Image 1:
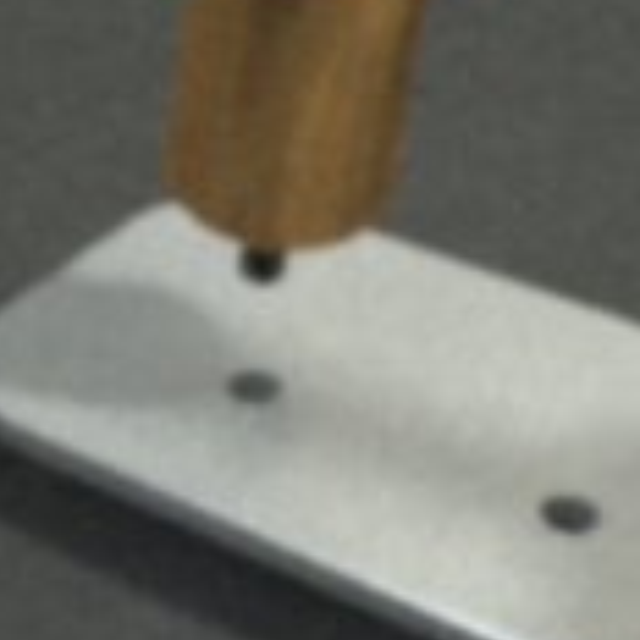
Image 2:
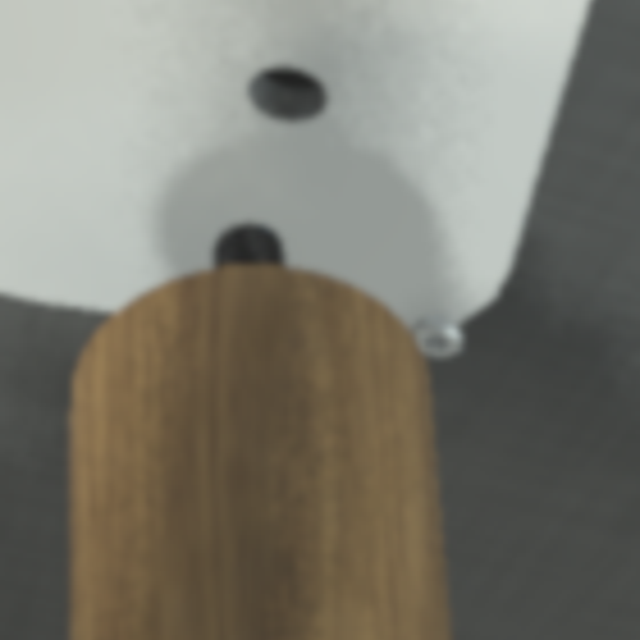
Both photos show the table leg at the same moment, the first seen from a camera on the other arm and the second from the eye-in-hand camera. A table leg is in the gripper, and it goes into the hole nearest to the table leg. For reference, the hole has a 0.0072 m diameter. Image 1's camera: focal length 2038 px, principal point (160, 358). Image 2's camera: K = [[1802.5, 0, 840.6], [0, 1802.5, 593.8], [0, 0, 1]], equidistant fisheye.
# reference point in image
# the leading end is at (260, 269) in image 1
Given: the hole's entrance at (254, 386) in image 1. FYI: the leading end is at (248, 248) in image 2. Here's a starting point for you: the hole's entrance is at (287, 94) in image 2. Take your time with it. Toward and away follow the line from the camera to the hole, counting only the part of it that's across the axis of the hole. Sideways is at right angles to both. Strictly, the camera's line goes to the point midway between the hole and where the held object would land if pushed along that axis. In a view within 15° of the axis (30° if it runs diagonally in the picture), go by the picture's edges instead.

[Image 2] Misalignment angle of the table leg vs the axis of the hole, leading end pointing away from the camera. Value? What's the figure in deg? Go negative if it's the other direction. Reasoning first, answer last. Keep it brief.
If it were straight, the table leg would be seen about 54° from end-on
It's seen about 41° from end-on
Its back end leans 54 - 41 = 13° toward the camera, so its leading end points away from the camera
Final answer: 13
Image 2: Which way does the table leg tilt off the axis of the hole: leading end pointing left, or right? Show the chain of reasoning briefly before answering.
Leading end at (248, 248)
30 mm back along its center line: (255, 532)
If it were straight, that would be at (186, 580)
The difference has a component of 59.4 px right
At about 13.88 px/mm, that's 59.4 / 13.88 = 4.3 mm
Its back end leans asin(4.3 / 30) = 8° that way, so its leading end points left
Final answer: Left
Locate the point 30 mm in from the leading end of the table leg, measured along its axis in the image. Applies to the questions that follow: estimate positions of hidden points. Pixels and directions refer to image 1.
(291, 82)
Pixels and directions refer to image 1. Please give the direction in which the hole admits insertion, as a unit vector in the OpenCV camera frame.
[0.01, 0.83, 0.56]
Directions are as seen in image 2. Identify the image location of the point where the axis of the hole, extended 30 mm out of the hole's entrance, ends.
(227, 384)
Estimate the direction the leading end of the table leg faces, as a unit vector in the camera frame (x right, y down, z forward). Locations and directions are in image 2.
[-0.24, -0.78, 0.58]
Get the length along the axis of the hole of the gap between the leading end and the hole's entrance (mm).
17.1 mm
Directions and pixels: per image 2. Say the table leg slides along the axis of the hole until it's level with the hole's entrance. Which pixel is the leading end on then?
(283, 92)
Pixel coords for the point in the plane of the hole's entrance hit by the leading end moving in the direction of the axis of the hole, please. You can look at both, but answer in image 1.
(258, 385)
